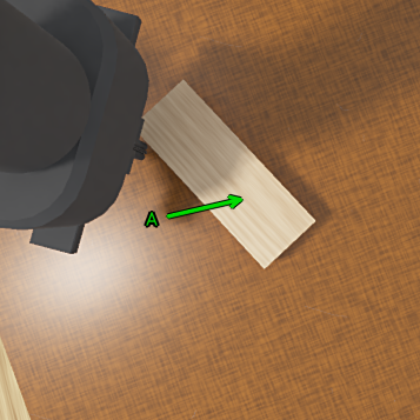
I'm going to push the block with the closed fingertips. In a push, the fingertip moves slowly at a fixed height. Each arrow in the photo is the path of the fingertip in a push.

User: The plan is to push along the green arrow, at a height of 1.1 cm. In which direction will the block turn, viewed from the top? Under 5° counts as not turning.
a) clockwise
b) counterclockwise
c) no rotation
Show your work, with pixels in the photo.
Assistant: The push goes from [168, 216] to [239, 199].
In the photo, it goes mostly right.
The center of mass is at [226, 175].
The push's line passes below the center of mass.
Pushing right, below the center of mass, turns it counterclockwise.
Answer: b
